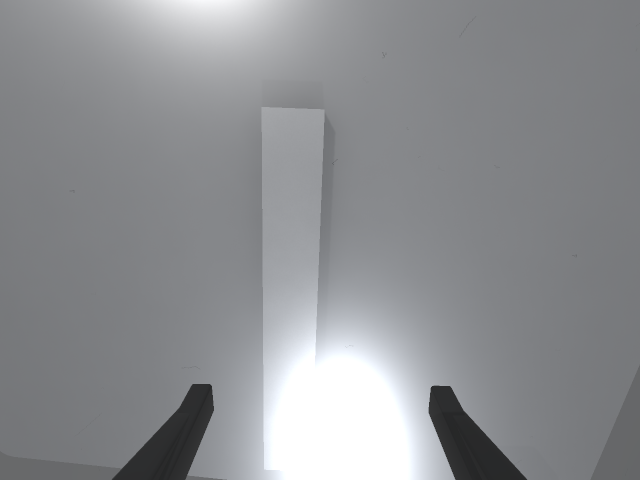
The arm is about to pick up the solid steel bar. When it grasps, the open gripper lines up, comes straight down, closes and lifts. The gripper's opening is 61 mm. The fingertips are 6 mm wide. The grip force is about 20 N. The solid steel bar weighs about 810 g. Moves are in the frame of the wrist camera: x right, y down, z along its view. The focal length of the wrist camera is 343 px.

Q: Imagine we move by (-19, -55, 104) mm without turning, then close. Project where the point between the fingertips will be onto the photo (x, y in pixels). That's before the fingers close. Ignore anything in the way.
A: (287, 221)

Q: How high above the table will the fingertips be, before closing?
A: 7 mm

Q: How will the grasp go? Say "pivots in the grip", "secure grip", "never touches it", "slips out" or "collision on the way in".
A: pivots in the grip

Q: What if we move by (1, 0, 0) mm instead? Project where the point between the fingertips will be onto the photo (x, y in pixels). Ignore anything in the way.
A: (325, 398)

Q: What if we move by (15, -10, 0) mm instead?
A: (375, 364)

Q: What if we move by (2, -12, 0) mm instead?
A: (326, 355)
